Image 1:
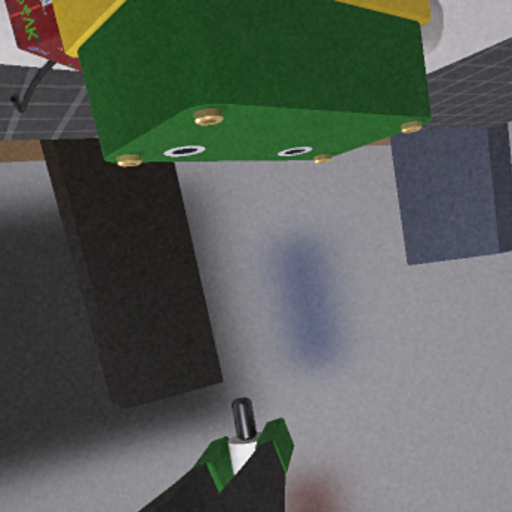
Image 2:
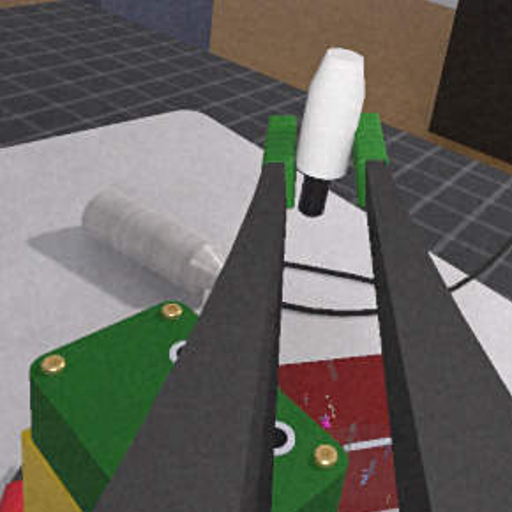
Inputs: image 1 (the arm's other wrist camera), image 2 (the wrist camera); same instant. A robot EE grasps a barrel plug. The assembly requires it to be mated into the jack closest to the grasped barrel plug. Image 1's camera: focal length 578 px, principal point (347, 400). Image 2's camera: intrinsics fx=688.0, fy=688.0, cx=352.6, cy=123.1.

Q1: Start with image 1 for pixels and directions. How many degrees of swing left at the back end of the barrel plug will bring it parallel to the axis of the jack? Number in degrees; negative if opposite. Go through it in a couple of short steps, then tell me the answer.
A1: Tip at (241, 399)
10 mm back along its center line: (246, 434)
If it were straight, that would be at (248, 434)
The difference has a component of 1.8 px left
At about 3.74 px/mm, that's 1.8 / 3.74 = 0.5 mm
Its back end leans asin(0.5 / 10) = 3° that way, so its tip points right
Answer: -3
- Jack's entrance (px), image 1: (184, 151)
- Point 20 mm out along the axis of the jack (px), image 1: (203, 236)
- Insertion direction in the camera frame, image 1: [-0.17, -0.96, -0.24]
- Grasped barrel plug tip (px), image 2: (309, 212)
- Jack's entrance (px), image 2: (274, 437)
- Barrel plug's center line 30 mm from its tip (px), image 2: (340, 77)
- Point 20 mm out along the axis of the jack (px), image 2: (285, 374)
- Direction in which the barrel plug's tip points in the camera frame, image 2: [-0.21, 0.90, 0.39]
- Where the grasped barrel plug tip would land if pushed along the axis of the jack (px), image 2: (273, 434)
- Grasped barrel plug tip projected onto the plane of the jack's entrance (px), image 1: (186, 151)
